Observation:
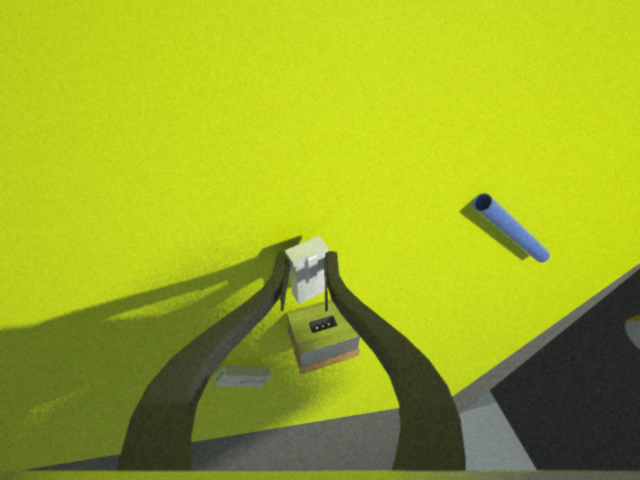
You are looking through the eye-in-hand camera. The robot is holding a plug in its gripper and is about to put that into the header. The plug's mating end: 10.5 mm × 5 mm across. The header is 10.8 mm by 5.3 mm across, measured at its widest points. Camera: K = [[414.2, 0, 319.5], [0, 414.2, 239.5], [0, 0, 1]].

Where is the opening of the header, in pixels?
(322, 324)
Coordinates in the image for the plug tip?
(308, 292)
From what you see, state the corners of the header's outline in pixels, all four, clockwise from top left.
(308, 322), (333, 314), (337, 326), (312, 333)
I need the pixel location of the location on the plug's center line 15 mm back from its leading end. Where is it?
(307, 267)
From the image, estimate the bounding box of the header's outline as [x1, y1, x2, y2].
[308, 314, 337, 333]
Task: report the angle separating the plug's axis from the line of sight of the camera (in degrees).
33°
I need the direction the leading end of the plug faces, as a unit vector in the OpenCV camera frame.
[0.00, 0.65, 0.76]
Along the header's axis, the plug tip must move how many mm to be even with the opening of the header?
25.2 mm
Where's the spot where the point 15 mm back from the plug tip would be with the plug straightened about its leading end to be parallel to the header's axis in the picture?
(307, 267)
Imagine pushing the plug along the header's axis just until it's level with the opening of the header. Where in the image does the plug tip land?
(309, 327)
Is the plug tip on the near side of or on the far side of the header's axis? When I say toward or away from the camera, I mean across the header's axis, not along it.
Near side
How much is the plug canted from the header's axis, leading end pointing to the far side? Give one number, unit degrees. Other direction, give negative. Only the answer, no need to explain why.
0
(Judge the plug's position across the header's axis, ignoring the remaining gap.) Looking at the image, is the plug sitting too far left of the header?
Yes
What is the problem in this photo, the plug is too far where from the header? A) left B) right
A
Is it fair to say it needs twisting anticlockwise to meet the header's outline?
No
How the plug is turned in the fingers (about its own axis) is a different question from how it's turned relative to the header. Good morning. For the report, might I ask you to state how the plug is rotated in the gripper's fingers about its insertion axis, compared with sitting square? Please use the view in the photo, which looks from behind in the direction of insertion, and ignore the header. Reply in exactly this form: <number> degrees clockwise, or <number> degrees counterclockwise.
30 degrees counterclockwise
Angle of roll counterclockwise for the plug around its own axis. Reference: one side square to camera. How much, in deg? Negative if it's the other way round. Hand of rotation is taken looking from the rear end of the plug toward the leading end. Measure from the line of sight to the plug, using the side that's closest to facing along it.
27
